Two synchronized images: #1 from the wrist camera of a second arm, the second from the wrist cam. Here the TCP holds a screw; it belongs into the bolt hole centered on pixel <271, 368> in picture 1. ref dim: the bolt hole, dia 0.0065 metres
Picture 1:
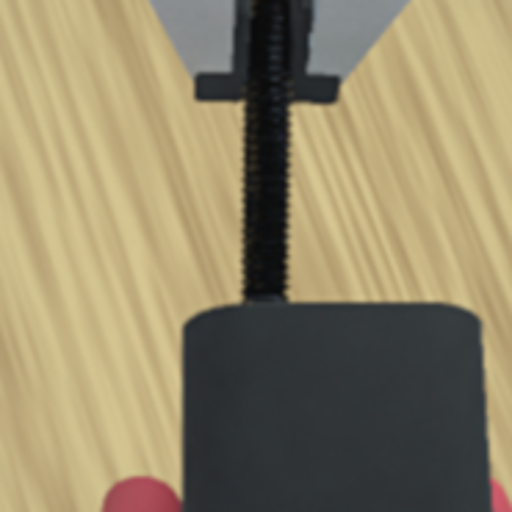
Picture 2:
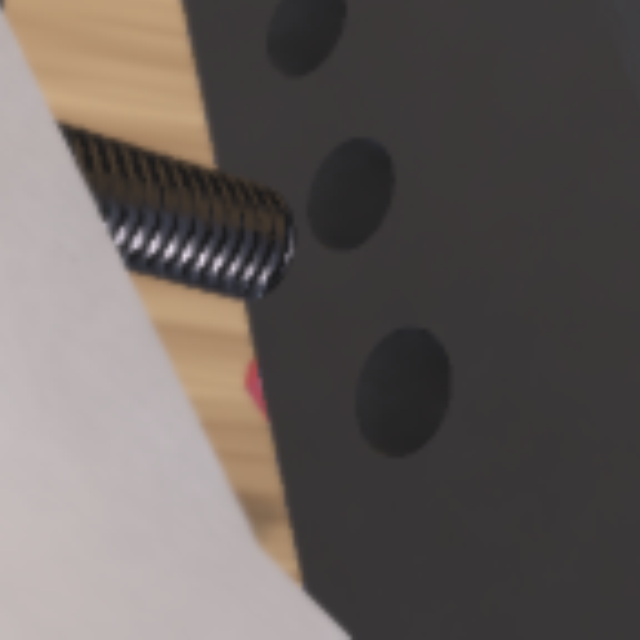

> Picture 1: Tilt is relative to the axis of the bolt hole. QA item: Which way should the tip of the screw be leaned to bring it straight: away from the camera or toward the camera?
The tip should be leaned 10° toward the camera.
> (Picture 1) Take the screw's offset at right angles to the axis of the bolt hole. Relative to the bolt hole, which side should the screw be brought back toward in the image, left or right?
Right
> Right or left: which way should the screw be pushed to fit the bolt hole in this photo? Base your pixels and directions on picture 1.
It should be pushed to the right.
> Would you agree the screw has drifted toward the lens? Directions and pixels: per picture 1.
No
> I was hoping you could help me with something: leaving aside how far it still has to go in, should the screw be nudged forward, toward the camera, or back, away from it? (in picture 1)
forward
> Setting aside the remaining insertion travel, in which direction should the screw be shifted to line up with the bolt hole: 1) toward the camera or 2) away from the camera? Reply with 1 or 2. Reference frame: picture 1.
1
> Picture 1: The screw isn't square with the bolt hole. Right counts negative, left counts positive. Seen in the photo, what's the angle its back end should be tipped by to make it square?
2°
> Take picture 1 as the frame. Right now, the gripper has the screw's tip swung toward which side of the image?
Left
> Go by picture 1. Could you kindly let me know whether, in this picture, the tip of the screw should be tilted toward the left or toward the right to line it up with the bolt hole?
The tip should be tilted toward the right.
